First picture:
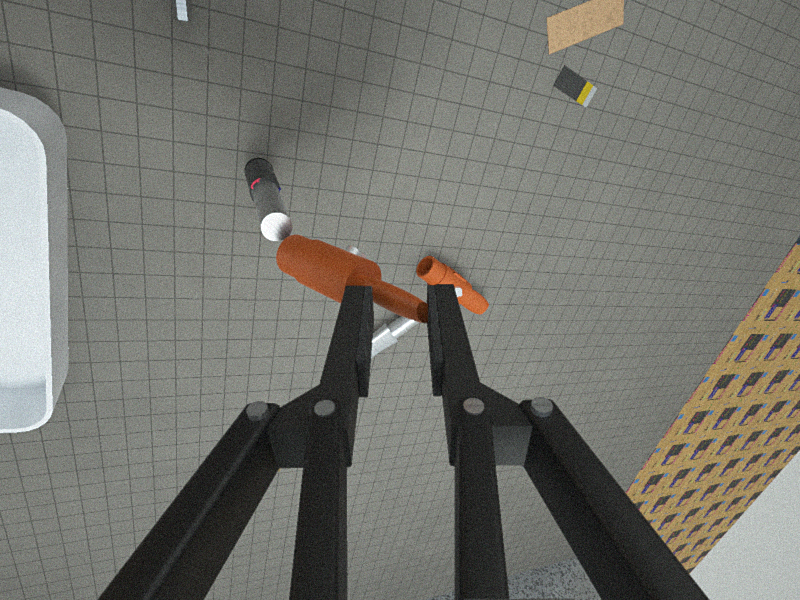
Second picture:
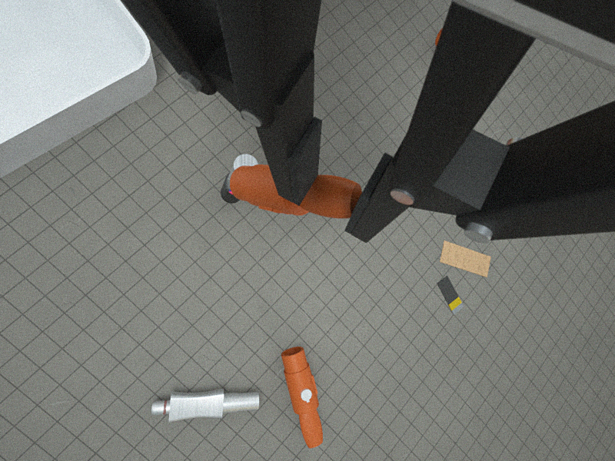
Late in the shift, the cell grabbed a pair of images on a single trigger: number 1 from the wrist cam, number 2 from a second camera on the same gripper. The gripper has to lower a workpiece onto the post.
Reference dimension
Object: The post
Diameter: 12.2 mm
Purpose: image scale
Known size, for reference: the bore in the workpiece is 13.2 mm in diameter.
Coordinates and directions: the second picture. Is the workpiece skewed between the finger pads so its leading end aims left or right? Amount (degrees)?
49° left
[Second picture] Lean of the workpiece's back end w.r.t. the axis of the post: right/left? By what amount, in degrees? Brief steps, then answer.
Leading end at (245, 183)
50 mm back along its center line: (318, 194)
If it were straight, that would be at (264, 154)
The difference has a component of 58.3 px right
At about 2.77 px/mm, that's 58.3 / 2.77 = 21.0 mm
Its back end leans asin(21.0 / 50) = 25° that way, so its leading end points left
Final answer: 25° right
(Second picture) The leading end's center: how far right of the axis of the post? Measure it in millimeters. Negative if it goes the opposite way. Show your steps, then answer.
Leading end at (245, 183), post at (246, 166)
Gap along the axis ≈ 7.5 mm
Pushed straight on, it lands at (243, 186)
Its miss has a component of 3.1 px left
Scale that way ≈ 2.05 px/mm
Offset = 3.1 / 2.05 = 1.5 mm
Final answer: -1.5
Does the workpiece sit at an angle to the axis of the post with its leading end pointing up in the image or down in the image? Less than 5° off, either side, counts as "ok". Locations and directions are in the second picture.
Up
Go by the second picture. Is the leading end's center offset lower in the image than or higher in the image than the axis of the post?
Lower
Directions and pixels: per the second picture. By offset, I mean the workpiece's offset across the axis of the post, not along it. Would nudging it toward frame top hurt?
No
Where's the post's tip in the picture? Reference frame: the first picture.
(277, 227)
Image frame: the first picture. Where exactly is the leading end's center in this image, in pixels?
(293, 254)
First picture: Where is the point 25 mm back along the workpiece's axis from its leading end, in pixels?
(334, 272)
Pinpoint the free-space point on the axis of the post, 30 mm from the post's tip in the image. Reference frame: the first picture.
(287, 259)
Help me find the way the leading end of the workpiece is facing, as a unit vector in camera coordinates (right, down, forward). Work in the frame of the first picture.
[-0.75, -0.33, 0.57]
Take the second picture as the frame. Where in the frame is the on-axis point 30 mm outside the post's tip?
(256, 148)
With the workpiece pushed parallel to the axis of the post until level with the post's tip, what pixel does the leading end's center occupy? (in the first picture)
(290, 246)
